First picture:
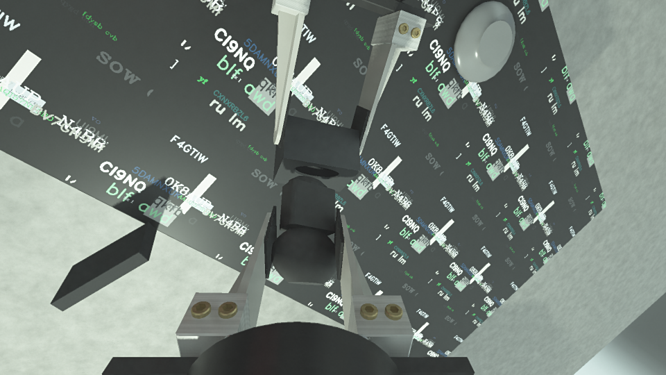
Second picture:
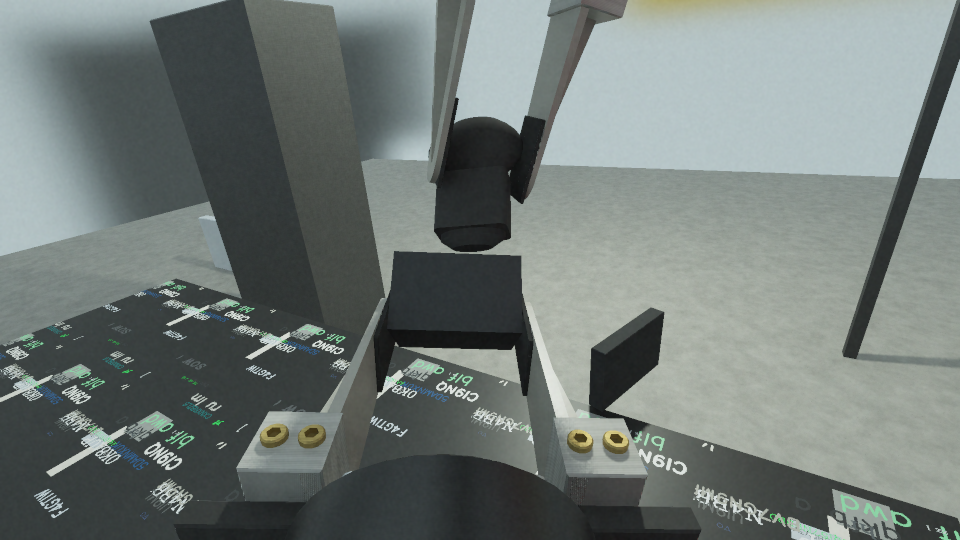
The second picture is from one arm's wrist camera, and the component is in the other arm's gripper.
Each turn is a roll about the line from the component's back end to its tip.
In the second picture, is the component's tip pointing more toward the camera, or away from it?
Toward

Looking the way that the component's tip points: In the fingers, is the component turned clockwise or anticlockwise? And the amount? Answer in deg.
30° clockwise
